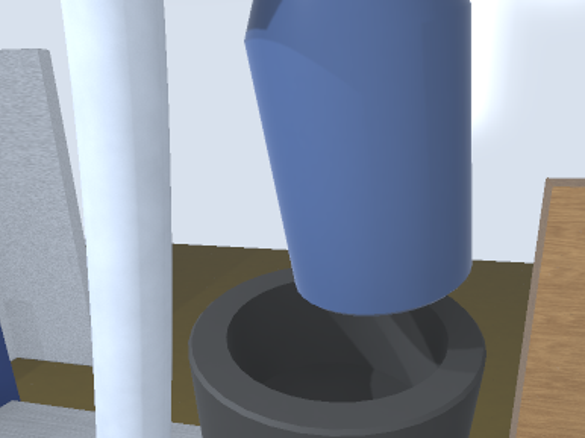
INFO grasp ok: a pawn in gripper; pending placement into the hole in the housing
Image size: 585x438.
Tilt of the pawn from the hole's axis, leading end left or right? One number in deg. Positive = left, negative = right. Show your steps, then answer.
Leading end at [382, 271]
20 mm back along its center line: [358, 56]
If it were straight, that would be at [399, 54]
The difference has a component of 40.2 px left
At about 12.11 px/mm, that's 40.2 / 12.11 = 3.3 mm
Its tail end leans asin(3.3 / 20) = 9° that way, so its leading end points right
Final answer: -9
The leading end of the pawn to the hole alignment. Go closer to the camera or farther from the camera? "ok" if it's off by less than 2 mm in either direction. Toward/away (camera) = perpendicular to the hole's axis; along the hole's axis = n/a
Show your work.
Leading end at [382, 271], hole at [337, 330]
Gap along the axis ≈ 5.5 mm
Pushed straight in, it lands at [378, 316]
Its miss has a component of 15.9 px farther from the camera
Scale that way ≈ 5.05 px/mm
Offset = 15.9 / 5.05 = 3.1 mm
Final answer: closer
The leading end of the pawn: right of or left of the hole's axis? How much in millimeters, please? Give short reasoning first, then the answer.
Leading end at [382, 271], hole at [337, 330]
Gap along the axis ≈ 5.5 mm
Pushed straight in, it lands at [378, 316]
Its miss has a component of 40.3 px right
Scale that way ≈ 9.31 px/mm
Offset = 40.3 / 9.31 = 4.3 mm
Final answer: 4.3 mm right
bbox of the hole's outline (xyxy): [227, 277, 448, 402]
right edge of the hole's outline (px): [448, 336]
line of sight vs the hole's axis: 56°
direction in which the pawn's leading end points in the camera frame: [0.15, 0.80, 0.58]
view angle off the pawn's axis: 63°
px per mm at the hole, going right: 9.5
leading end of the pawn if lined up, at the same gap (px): [338, 284]
